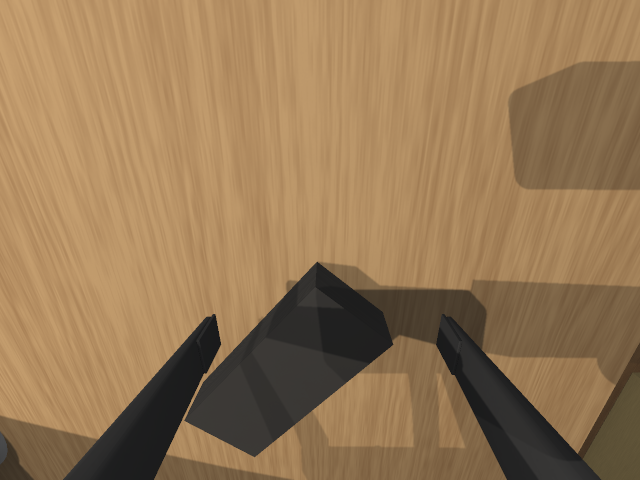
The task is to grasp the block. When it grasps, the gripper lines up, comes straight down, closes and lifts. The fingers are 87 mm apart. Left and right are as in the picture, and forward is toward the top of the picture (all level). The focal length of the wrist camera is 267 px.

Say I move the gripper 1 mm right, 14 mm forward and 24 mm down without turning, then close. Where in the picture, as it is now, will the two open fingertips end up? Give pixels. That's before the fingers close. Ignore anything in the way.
[236, 269] and [424, 269]

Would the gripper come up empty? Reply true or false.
true

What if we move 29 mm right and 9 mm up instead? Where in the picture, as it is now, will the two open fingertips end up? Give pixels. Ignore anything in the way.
[286, 347] and [528, 347]

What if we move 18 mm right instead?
[263, 329] and [485, 330]
